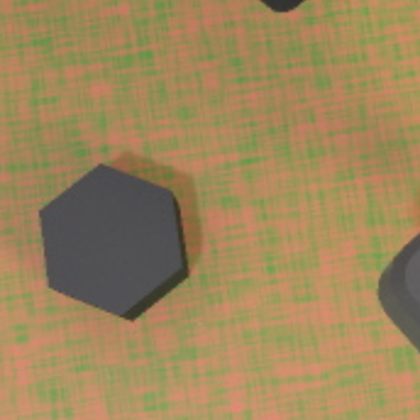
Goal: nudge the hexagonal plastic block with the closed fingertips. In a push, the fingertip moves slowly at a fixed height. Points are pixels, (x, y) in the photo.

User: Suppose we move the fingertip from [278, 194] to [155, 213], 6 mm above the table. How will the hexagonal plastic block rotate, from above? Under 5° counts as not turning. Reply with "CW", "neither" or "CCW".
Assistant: CCW
